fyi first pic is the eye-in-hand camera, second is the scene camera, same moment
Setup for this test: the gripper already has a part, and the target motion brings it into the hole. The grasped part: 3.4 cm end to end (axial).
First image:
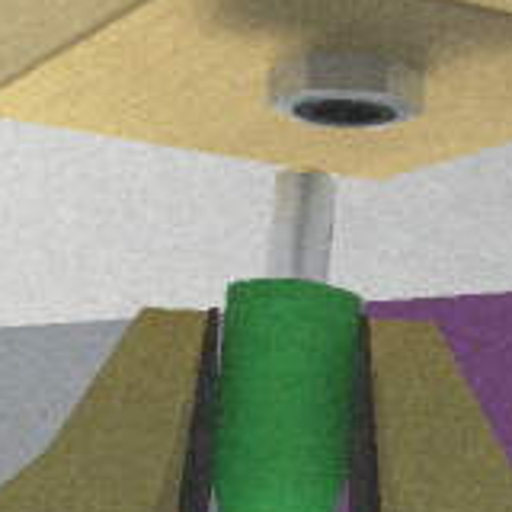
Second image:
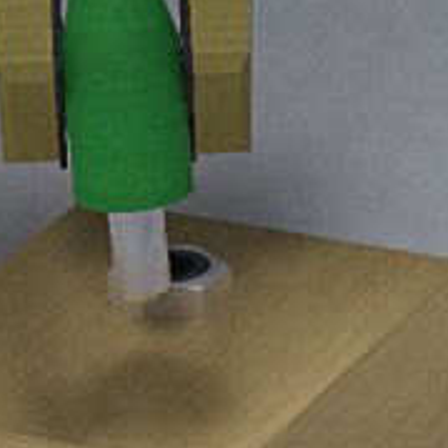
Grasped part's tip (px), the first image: [307, 172]
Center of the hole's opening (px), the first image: [344, 113]
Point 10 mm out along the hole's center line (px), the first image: [338, 236]
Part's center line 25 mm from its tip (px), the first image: [279, 453]
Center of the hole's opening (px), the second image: [169, 266]
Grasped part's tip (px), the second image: [144, 295]
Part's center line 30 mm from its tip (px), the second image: [116, 11]
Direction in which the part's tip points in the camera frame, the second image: [0.09, 0.95, 0.31]
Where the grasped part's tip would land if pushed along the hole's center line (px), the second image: [145, 316]
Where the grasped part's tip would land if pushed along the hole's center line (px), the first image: [308, 145]

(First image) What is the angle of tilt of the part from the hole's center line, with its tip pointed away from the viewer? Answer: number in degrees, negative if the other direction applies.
4

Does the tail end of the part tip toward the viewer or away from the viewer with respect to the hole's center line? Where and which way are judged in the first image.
Toward

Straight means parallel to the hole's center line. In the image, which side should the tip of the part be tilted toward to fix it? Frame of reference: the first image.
Left

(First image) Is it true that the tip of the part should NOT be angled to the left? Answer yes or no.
no

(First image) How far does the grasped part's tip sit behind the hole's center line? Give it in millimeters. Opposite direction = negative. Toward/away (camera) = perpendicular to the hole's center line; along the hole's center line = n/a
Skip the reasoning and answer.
12.2

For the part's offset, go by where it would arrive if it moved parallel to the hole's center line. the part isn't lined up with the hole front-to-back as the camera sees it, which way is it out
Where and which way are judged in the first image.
back, away from the camera
